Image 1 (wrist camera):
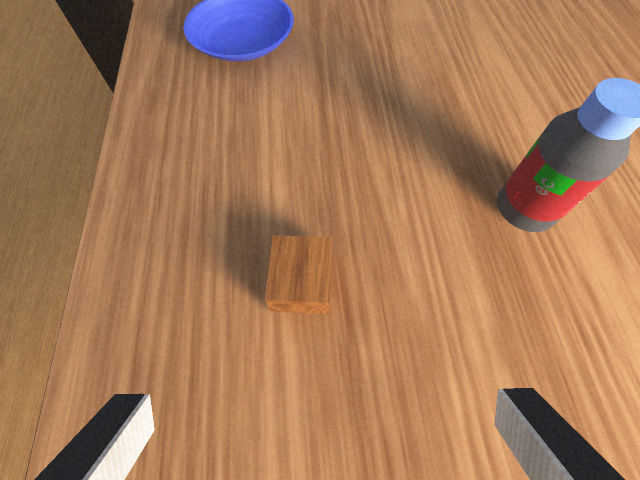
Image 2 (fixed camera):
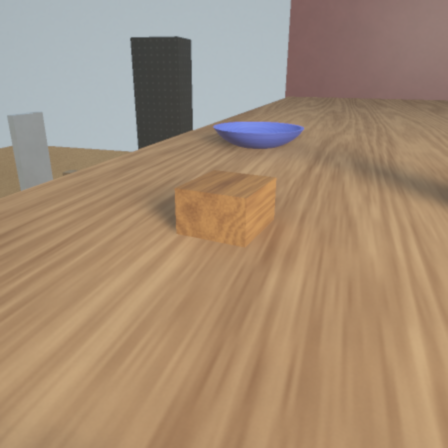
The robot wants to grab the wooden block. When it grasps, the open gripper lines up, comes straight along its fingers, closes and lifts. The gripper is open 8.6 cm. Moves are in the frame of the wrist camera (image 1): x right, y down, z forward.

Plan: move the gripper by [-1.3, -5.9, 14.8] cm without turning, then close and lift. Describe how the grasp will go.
The fingers miss it, and close on air.

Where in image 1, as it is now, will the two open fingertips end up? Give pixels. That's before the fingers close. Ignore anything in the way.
[236, 215] and [367, 213]

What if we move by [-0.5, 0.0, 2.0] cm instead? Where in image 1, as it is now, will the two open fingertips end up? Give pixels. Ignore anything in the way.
[167, 381] and [448, 377]
